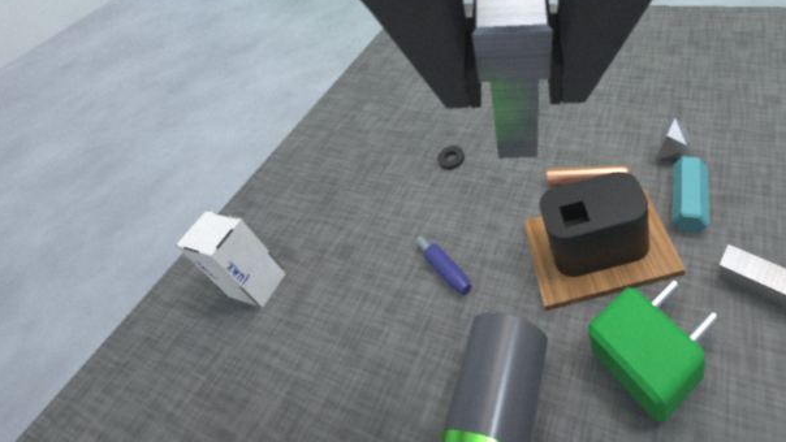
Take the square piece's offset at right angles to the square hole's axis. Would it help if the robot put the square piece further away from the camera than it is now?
Yes
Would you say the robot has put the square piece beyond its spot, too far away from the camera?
No
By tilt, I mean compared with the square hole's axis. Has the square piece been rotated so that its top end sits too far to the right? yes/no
yes
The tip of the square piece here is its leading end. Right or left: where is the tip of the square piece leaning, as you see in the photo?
left
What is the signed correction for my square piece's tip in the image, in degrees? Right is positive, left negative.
7.2°
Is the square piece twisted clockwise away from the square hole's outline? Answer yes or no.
Yes
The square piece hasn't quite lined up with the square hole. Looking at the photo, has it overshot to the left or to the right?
It has overshot to the left.
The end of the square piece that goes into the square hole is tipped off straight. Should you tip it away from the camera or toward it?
toward
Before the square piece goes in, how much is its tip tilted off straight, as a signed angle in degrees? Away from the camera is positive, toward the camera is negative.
+15.4°
